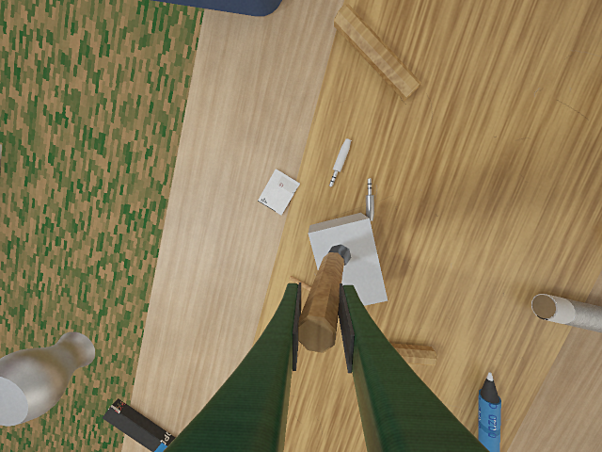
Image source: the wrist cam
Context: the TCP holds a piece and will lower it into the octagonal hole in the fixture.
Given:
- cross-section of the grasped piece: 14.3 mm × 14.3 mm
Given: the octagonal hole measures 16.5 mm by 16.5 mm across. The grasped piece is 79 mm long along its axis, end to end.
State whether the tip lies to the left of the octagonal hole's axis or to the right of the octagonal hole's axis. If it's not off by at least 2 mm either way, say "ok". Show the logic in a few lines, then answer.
Tip at (333, 262), octagonal hole at (339, 255)
Gap along the axis ≈ 10.7 mm
Pushed straight in, it lands at (332, 257)
Its miss has a component of 7.0 px to the left
Scale that way ≈ 1.35 px/mm
Offset = 7.0 / 1.35 = 5.2 mm
=> Left
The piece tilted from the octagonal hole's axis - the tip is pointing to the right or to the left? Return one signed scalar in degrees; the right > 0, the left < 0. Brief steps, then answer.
Tip at (333, 262)
50 mm back along its center line: (324, 297)
If it were straight, that would be at (340, 297)
The difference has a component of 14.9 px to the left
At about 2.07 px/mm, that's 14.9 / 2.07 = 7.2 mm
Its rear end leans asin(7.2 / 50) = 8° that way, so its tip points to the right
=> 8
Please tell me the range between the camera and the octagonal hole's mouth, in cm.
17.2 cm
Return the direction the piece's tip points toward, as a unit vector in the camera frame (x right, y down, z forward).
[0.20, -0.16, 0.97]
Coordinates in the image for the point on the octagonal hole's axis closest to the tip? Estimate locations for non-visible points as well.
(340, 260)
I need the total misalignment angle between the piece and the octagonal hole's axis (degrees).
8°
